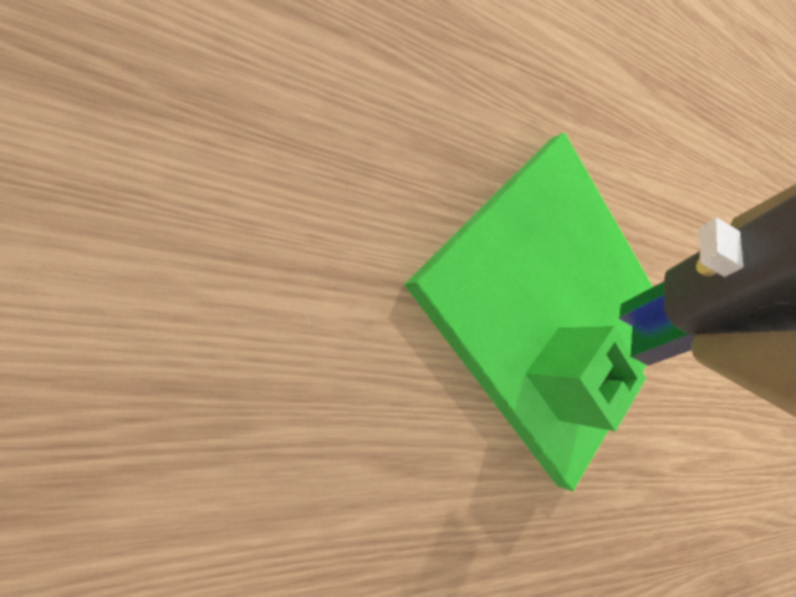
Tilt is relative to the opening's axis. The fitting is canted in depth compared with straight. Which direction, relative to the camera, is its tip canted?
Away from the camera
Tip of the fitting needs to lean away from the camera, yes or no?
No
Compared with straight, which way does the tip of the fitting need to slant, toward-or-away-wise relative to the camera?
Toward the camera
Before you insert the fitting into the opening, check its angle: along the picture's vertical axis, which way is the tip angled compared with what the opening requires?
Down
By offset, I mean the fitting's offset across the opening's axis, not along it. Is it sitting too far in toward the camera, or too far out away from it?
Too far in toward the camera
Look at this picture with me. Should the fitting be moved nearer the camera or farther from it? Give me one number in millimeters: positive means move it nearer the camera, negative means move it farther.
-11 mm
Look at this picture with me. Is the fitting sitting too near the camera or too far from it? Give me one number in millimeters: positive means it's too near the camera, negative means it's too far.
+11 mm
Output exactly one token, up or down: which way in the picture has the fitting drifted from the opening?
up
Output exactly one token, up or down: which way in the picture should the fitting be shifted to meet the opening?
down
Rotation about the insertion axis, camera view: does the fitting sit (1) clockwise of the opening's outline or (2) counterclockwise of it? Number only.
2
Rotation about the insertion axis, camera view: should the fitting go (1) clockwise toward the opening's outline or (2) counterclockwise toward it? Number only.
1
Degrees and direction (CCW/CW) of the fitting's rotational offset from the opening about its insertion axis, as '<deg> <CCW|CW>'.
19 CCW
